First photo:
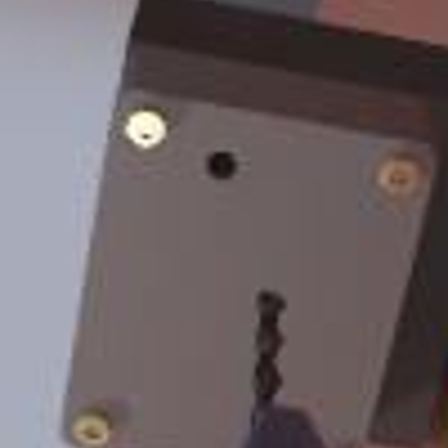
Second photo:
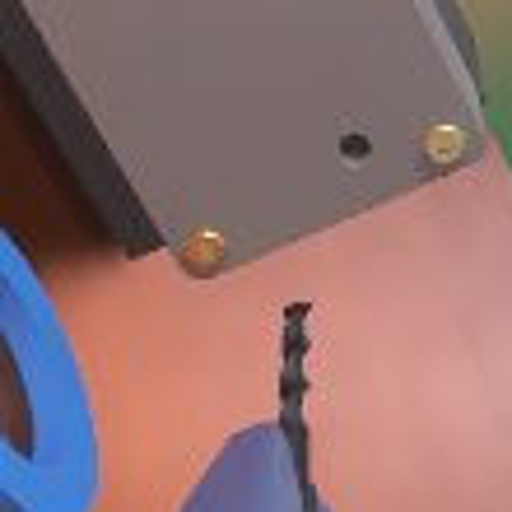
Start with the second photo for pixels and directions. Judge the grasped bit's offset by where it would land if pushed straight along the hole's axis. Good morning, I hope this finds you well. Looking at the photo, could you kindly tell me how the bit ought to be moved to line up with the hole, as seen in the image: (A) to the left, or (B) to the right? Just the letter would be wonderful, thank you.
B
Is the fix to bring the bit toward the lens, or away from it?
Toward the lens, 3.6 mm.
